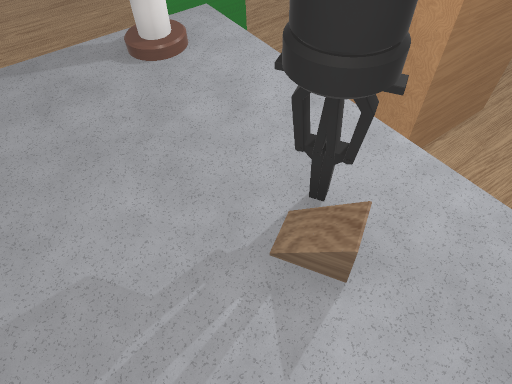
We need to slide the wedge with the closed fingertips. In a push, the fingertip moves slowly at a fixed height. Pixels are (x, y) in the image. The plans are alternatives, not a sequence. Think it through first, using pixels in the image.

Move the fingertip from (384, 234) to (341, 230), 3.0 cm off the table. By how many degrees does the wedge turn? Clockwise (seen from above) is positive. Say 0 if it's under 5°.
Center of mass: (328, 238)
The line of the push goes through the center of mass.
That leaves almost no lever to turn it.
Answer: 0

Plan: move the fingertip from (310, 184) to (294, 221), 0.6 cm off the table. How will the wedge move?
Center of mass: (328, 238)
Looking along the push, its line passes 3.4 cm right of the center of mass.
Pushing on the right turns it counterclockwise.
Answer: It slides, and turns counterclockwise by about 20° (seen from above).

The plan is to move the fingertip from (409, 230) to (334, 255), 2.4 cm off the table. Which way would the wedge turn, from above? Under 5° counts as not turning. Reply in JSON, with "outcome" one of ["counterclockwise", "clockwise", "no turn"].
Center of mass: (328, 238)
Looking along the push, its line passes 1.9 cm left of the center of mass.
Pushing on the left turns it clockwise.
Answer: {"outcome": "clockwise"}

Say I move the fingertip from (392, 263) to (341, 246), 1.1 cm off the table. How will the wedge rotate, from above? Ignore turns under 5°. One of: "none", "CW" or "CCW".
Center of mass: (328, 238)
The line of the push goes through the center of mass.
That leaves almost no lever to turn it.
Answer: none

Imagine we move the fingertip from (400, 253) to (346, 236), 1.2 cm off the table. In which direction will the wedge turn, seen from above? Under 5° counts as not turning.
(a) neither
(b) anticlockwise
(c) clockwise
Center of mass: (328, 238)
Looking along the push, its line passes 1.1 cm right of the center of mass.
Pushing on the right turns it counterclockwise.
Answer: b
